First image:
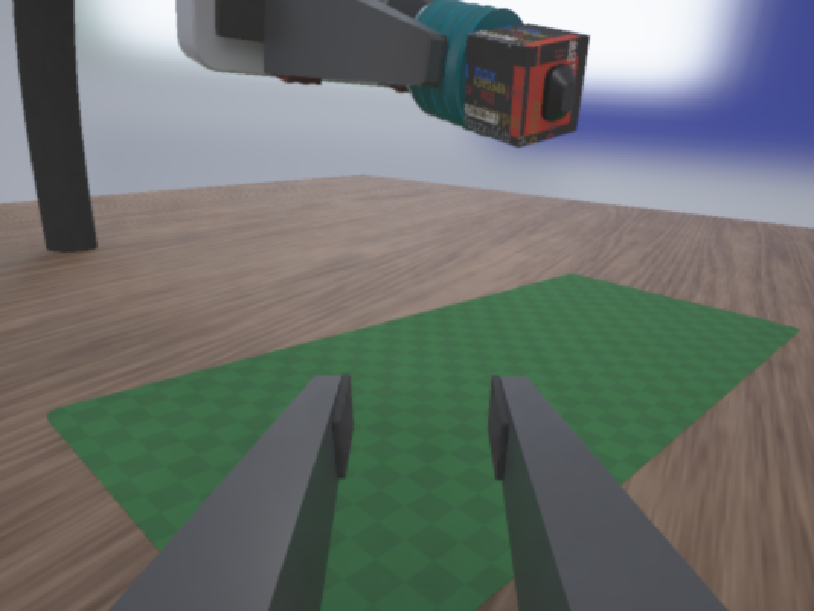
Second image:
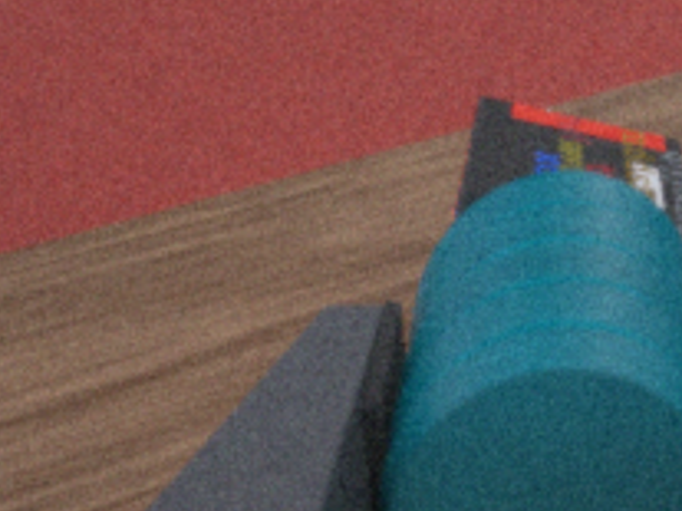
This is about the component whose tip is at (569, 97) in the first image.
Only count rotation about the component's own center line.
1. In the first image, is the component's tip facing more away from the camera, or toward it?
toward
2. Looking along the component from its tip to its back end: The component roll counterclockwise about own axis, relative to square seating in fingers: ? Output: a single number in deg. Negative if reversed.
13
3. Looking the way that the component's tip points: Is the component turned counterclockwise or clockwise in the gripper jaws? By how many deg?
clockwise, 13°
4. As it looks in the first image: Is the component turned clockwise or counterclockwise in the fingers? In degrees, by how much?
counterclockwise, 13°
